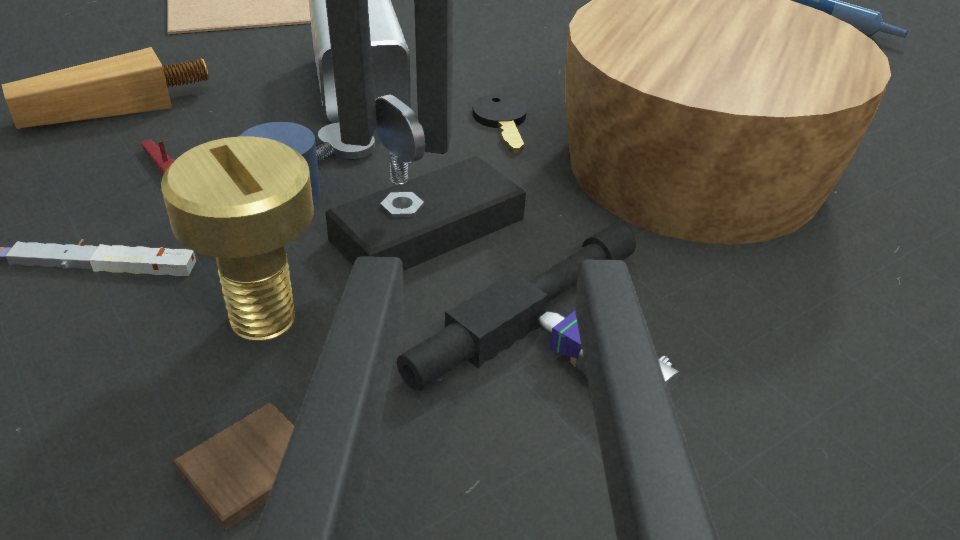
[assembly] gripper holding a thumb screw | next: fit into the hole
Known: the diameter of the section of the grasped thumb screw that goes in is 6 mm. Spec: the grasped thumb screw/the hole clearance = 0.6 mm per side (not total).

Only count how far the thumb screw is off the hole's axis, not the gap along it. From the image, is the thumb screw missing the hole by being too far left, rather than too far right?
Yes
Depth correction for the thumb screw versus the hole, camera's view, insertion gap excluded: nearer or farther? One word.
farther
